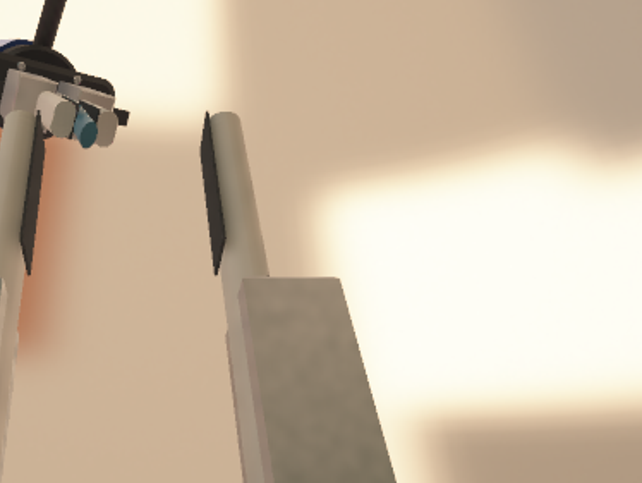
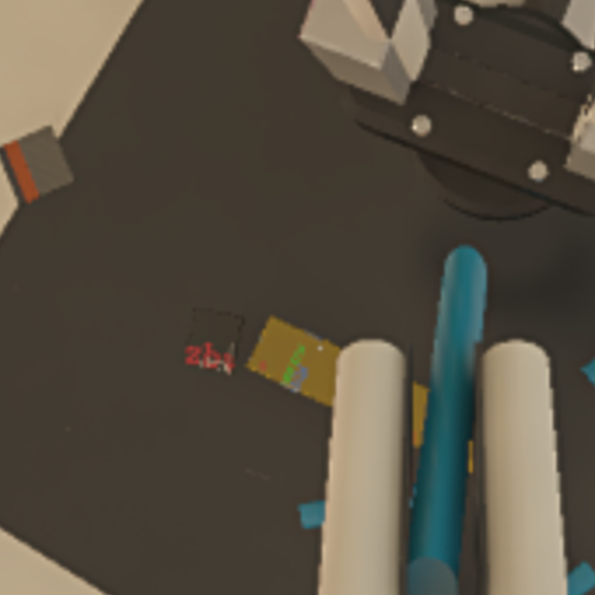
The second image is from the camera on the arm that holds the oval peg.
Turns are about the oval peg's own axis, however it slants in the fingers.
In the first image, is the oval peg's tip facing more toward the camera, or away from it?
toward
